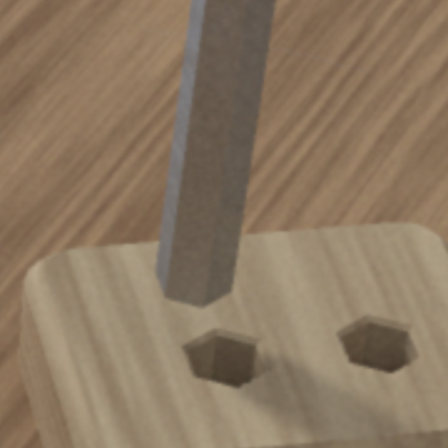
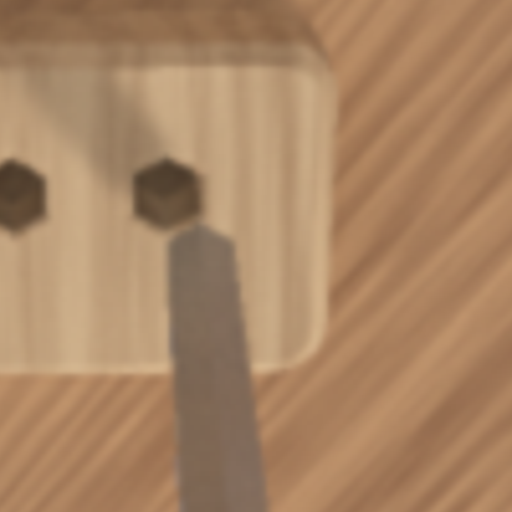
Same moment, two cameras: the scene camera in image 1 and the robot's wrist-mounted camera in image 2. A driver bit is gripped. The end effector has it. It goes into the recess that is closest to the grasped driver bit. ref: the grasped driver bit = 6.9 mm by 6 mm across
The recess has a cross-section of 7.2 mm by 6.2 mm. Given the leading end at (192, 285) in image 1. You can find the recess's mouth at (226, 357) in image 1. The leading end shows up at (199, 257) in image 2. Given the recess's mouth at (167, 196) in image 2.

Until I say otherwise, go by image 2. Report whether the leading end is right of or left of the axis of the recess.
Right
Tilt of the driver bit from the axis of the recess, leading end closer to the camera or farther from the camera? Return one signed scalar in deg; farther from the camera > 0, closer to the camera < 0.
2
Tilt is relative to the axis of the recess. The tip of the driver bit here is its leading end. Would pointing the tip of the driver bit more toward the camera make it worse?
No
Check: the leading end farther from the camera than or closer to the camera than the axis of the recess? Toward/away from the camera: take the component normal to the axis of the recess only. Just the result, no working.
Farther
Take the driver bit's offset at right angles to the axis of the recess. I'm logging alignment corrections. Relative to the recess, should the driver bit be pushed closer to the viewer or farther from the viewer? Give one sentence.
It should be pushed closer to the viewer.
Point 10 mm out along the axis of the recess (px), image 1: (237, 266)
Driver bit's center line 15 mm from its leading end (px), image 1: (212, 148)
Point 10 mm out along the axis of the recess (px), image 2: (171, 241)
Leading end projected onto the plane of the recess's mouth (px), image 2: (196, 232)
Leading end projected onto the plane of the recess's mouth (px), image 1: (187, 334)
